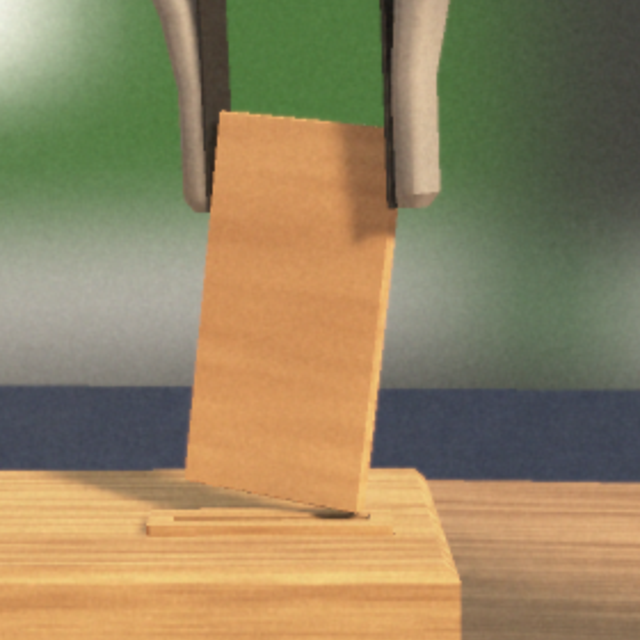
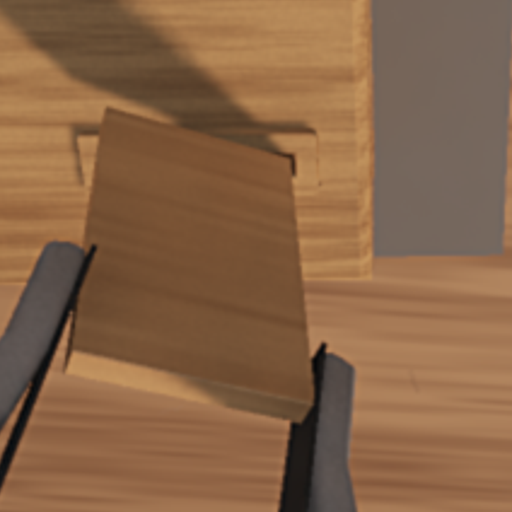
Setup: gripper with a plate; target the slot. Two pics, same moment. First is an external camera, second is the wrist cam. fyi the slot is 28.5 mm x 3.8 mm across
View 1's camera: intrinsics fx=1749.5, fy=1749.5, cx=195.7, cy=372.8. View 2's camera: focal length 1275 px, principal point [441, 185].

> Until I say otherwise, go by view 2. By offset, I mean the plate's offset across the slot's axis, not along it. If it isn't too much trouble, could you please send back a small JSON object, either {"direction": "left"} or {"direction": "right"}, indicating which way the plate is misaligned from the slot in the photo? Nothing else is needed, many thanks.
{"direction": "left"}
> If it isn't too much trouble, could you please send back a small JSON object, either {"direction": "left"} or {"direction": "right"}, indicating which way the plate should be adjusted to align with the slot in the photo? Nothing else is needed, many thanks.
{"direction": "right"}
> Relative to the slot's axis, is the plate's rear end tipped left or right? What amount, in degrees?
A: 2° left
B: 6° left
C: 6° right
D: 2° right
C
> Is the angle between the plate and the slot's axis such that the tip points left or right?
Left
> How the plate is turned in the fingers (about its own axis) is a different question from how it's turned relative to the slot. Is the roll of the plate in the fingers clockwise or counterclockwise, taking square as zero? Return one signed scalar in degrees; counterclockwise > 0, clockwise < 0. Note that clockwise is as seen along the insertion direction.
6
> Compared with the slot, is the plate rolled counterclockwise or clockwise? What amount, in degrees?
Clockwise, 23°
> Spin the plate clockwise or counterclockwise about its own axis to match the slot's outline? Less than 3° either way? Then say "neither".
Counterclockwise
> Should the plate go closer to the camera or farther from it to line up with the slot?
Farther
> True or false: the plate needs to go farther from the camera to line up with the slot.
True
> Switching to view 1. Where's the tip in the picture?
[272, 494]
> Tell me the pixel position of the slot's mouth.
[270, 517]
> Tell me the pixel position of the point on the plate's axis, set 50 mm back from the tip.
[307, 158]
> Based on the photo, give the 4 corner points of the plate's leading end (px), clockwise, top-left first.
[184, 479], [194, 476], [364, 510], [355, 514]
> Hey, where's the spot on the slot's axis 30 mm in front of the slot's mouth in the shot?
[267, 312]
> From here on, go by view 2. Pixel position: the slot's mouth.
[200, 166]
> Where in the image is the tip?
[197, 141]
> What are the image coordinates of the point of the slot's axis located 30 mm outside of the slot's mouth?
[172, 283]
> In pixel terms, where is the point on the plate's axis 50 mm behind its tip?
[193, 357]
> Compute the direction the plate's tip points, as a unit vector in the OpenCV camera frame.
[-0.15, -0.53, 0.84]
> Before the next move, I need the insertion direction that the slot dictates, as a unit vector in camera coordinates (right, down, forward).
[-0.04, -0.53, 0.85]
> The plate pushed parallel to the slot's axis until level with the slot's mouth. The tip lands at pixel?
[199, 134]
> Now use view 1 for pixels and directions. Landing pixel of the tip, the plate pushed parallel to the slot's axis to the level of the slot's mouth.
[272, 508]
